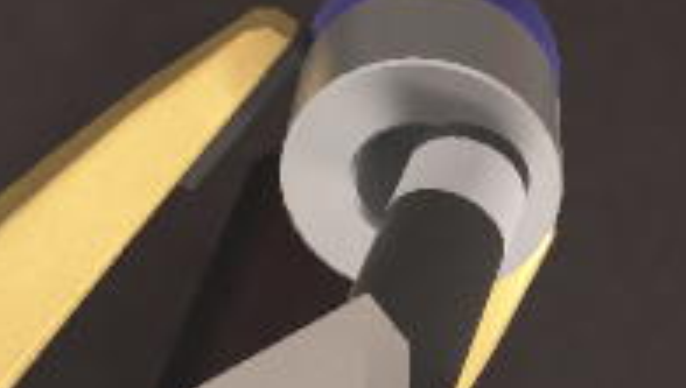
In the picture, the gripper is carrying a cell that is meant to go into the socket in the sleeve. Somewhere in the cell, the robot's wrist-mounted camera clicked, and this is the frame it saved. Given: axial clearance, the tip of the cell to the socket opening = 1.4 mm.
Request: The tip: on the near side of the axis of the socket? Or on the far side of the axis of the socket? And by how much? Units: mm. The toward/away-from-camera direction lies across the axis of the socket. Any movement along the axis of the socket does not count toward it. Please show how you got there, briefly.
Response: Tip at (472, 167), socket at (419, 184)
Gap along the axis ≈ 1.4 mm
Pushed straight in, it lands at (472, 158)
Its miss has a component of 30.0 px to the near side
Scale that way ≈ 9.58 px/mm
Offset = 30.0 / 9.58 = 3.1 mm
Answer: 3.1 mm to the near side
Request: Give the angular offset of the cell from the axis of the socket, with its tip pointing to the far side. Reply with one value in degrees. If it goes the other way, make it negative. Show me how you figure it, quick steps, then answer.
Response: If it were straight, the cell would be seen about 31° from end-on
It's seen about 42° from end-on
Its back end leans 42 - 31 = 11° to the far side, so its tip points to the near side
Answer: -11
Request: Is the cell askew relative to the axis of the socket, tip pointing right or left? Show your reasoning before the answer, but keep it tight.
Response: Tip at (472, 167)
20 mm back along its center line: (409, 322)
If it were straight, that would be at (465, 298)
The difference has a component of 54.4 px left
At about 12.73 px/mm, that's 54.4 / 12.73 = 4.3 mm
Its back end leans asin(4.3 / 20) = 12° that way, so its tip points right
Answer: right
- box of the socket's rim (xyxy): [354, 128, 484, 238]
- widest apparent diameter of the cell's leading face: 116 px
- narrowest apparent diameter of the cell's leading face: 84 px
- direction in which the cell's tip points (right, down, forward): [0.37, -0.54, 0.76]
